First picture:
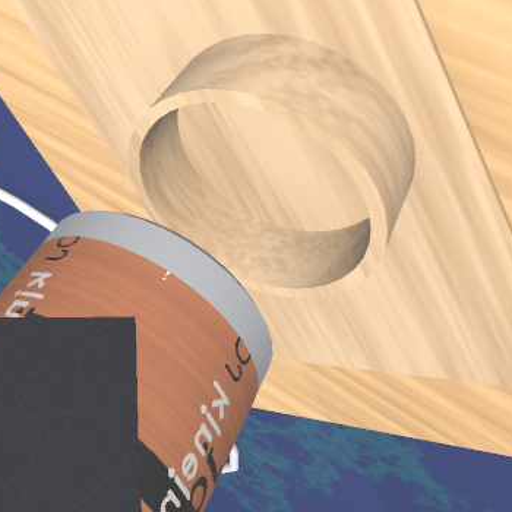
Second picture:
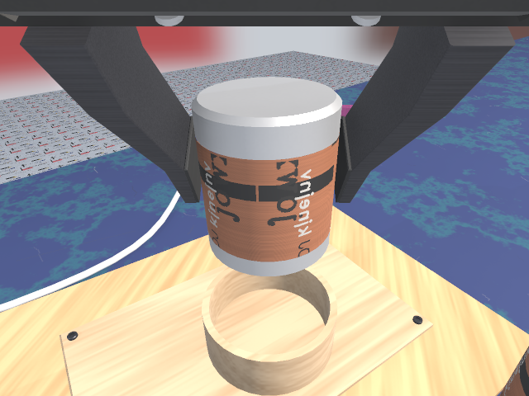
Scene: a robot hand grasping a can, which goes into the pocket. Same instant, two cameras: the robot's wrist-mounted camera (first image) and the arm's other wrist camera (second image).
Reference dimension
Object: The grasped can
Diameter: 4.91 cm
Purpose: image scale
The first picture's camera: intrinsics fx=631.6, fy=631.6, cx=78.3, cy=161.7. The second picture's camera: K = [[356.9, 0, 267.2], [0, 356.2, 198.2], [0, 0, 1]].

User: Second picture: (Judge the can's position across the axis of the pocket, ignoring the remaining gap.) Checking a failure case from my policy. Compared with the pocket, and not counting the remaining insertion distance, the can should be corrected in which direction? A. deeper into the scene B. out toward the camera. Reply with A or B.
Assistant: B
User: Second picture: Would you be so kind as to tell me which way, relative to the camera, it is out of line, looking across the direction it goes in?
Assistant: Away from the camera
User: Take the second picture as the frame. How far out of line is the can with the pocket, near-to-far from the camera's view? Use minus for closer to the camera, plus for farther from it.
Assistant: +4.9 mm
